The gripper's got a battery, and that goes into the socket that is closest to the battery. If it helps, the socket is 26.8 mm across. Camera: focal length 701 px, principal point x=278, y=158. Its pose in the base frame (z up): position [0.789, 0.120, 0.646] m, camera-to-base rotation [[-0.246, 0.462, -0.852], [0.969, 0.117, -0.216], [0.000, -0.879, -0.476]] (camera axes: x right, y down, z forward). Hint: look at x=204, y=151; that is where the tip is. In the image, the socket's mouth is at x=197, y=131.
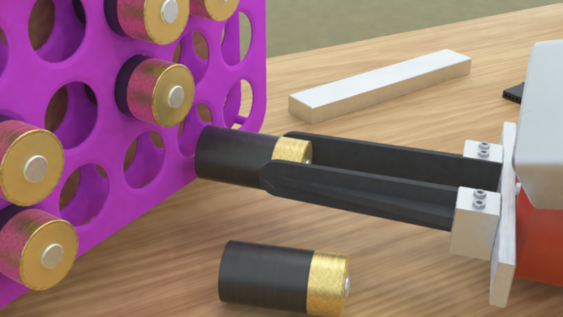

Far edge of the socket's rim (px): x=212, y=136

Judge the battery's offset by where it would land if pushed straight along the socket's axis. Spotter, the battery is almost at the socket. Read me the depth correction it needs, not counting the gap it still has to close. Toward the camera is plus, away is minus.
+3 mm

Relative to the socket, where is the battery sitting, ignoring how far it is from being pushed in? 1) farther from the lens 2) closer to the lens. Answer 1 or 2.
1

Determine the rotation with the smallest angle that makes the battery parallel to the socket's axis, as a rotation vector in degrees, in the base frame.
[2, -1, -16]
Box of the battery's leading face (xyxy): [193, 124, 214, 178]

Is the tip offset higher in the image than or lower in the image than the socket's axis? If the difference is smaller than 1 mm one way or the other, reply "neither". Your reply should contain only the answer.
Lower

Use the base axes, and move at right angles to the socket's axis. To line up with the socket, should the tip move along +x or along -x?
-x
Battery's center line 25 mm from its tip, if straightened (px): x=247, y=165

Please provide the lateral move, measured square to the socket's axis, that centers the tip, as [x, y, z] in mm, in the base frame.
[-1.6, 0.6, 8.8]
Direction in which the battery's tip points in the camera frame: [-0.96, -0.16, 0.24]

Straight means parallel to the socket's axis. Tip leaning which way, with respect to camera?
Toward the camera.
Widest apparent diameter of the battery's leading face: 54 px
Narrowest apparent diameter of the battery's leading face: 18 px

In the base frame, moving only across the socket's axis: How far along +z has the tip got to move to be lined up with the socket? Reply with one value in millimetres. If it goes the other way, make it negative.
9

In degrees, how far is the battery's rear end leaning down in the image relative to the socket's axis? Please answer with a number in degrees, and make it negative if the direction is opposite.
-7.5

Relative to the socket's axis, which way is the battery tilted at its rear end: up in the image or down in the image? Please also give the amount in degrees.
Up, 7.5°
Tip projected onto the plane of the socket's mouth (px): x=195, y=148
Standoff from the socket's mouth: 5 mm
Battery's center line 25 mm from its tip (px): x=254, y=160
